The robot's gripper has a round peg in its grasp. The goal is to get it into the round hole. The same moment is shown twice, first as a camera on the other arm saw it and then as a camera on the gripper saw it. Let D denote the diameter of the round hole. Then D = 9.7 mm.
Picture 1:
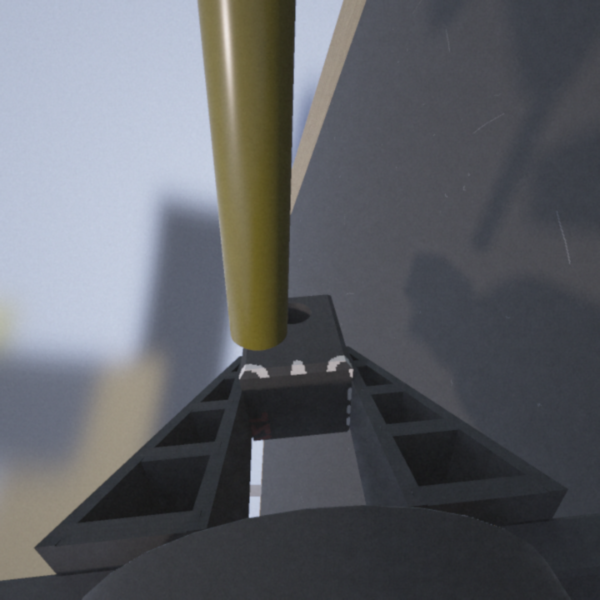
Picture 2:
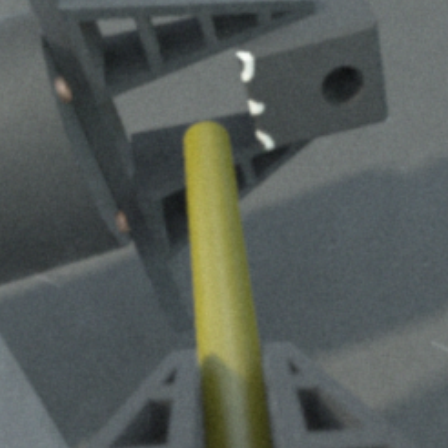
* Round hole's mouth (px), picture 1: (292, 313)
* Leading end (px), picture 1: (259, 334)
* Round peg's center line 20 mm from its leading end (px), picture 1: (254, 203)
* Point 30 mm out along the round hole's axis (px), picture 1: (283, 198)
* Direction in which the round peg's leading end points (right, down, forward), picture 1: [-0.04, 0.84, 0.54]
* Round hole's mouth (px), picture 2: (343, 86)
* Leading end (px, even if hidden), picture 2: (206, 138)
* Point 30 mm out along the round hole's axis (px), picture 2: (375, 160)
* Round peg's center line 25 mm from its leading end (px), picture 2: (215, 225)
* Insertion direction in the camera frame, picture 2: [-0.08, -0.60, 0.79]
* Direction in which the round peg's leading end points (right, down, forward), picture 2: [-0.10, -0.67, 0.73]
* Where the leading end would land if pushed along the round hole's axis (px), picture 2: (204, 97)
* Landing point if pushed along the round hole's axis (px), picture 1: (271, 408)
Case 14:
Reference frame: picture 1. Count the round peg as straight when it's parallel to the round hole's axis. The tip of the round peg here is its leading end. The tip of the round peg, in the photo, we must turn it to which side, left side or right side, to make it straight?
right
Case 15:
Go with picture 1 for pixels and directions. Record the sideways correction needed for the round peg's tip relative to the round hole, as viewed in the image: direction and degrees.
Right, 6°
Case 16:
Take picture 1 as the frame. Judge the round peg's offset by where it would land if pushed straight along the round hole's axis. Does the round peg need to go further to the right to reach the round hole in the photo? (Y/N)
Y
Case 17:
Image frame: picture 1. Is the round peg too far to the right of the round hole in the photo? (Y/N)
N
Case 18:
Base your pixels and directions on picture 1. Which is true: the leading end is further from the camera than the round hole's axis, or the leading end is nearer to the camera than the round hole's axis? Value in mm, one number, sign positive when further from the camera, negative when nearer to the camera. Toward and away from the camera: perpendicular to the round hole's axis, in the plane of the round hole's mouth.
-29.3
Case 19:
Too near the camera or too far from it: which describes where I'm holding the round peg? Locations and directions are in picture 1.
Too near the camera.
